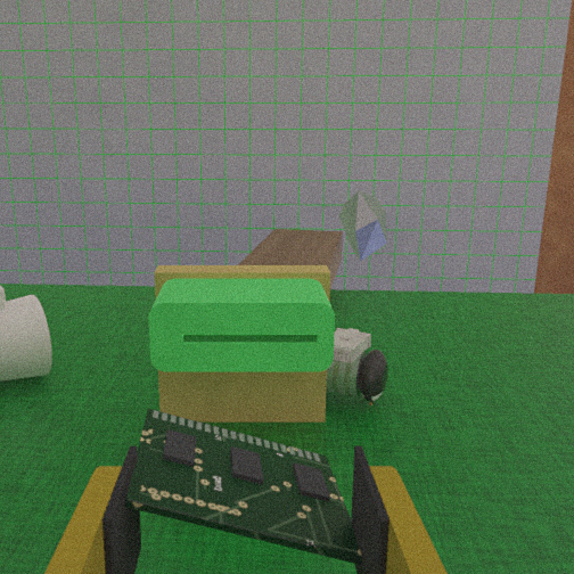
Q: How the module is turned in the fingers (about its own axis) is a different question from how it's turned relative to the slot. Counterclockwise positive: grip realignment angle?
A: +18°
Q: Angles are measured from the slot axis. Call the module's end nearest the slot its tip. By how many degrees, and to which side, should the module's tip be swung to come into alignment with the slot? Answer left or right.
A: 4 degrees, right
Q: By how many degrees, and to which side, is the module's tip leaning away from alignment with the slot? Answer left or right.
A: 4 degrees, left
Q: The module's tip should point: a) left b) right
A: b
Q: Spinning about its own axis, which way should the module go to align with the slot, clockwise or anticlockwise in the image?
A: It should go anticlockwise.
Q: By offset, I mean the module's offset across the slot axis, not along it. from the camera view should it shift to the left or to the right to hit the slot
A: to the right
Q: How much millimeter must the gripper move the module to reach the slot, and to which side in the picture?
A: 3.4 mm to the right
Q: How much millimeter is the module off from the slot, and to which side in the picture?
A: 3.4 mm to the left
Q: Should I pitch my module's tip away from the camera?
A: No.
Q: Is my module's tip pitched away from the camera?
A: Yes.
